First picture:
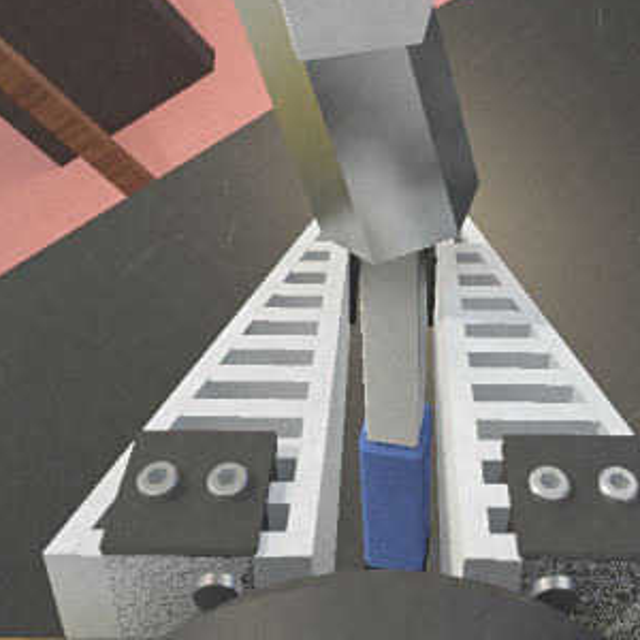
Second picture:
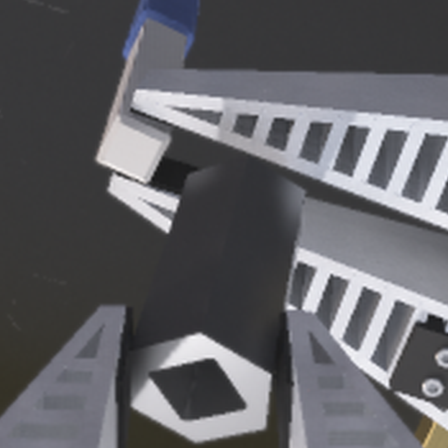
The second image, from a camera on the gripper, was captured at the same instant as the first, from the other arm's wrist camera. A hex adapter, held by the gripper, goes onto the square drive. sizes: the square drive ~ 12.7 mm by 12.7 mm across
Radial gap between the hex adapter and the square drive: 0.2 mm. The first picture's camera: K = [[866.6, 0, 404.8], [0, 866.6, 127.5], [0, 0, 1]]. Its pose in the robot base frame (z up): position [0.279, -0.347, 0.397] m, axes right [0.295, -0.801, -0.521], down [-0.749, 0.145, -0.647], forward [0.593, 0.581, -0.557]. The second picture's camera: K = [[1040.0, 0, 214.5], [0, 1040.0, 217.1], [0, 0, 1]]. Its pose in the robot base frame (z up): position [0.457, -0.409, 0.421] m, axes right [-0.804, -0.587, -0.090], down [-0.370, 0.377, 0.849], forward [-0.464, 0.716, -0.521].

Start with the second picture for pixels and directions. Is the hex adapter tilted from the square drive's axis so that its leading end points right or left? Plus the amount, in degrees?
right, 7.4°
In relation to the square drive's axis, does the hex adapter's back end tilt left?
yes
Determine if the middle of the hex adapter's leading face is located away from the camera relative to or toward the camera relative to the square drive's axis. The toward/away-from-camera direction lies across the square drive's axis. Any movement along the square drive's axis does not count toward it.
away
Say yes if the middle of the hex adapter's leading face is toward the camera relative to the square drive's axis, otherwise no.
no
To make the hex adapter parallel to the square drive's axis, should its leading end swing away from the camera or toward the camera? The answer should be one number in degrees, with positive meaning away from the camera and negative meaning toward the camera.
+13.3
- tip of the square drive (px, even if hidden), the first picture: [393, 192]
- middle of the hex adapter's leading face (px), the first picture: [401, 211]
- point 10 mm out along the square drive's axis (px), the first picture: [393, 152]
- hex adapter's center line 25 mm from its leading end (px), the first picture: [360, 80]
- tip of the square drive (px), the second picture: [132, 151]
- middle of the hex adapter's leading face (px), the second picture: [244, 208]
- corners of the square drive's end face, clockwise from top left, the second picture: [120, 120], [165, 141], [144, 181], [100, 161]
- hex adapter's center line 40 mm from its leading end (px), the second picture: [208, 349]
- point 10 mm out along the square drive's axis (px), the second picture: [128, 170]
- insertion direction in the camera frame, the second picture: [0.03, -0.45, 0.89]
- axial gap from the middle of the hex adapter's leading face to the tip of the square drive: 16.5 mm
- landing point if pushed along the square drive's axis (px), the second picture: [244, 174]
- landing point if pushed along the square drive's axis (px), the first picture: [402, 282]
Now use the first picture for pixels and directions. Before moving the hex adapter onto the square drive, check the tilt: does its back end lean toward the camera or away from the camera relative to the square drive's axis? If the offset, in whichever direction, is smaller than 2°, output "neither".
away
